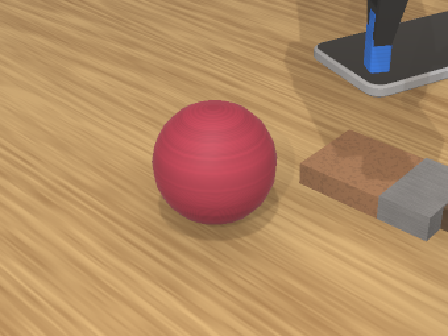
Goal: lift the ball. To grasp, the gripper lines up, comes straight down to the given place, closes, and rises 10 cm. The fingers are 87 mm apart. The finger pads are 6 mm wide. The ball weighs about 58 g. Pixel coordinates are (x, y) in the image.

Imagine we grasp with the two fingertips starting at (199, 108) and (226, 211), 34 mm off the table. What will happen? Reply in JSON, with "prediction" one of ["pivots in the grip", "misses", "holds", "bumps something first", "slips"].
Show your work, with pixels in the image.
Way in: clear.
The fingers overlap it by 23 mm from their tips.
Width at the pads: 55 mm
Once gripped, the pads press on it about 10° from head-on.
Weight: about 58 g
Center of mass: (214, 162), 2 mm horizontally from the middle of where it's gripped
The pads can hold that.
Answer: {"prediction": "holds"}
